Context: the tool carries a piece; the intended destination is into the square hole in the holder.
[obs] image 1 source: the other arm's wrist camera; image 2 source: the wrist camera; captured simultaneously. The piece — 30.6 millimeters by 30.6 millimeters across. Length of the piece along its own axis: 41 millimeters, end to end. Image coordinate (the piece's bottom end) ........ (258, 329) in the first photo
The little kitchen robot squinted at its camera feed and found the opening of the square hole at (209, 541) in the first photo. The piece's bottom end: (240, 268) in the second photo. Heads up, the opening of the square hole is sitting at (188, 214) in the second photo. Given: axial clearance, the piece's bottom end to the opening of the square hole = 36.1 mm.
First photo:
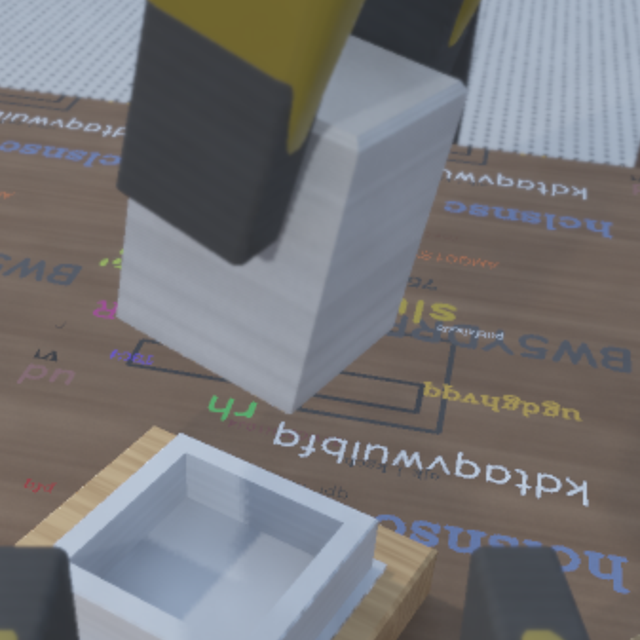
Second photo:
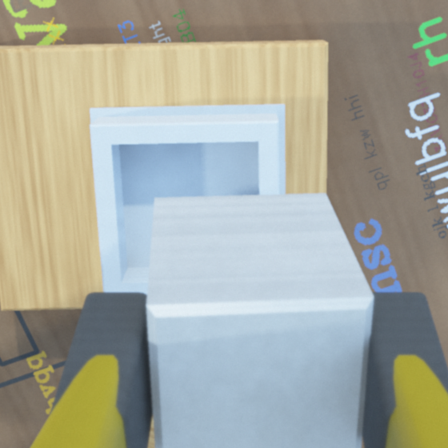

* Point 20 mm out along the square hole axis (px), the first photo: (208, 449)
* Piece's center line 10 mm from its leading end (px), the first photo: (270, 272)
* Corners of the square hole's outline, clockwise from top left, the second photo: (110, 144), (259, 141), (261, 280), (121, 283)
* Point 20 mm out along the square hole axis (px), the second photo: (182, 239)
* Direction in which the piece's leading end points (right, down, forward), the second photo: [-0.09, -0.42, 0.90]
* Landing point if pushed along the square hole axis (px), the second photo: (240, 216)
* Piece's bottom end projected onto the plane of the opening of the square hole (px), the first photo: (252, 503)
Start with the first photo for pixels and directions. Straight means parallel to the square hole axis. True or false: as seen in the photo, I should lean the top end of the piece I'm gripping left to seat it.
True
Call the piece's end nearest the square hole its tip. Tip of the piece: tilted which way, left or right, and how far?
9° to the left
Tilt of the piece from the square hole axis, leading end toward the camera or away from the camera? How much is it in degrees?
Away, 1°
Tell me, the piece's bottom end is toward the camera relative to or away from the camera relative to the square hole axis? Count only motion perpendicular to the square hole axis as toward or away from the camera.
Away
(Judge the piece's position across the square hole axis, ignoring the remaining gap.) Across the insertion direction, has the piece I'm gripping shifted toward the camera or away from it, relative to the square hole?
It has shifted away from the camera.
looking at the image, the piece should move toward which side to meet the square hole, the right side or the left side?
the left side
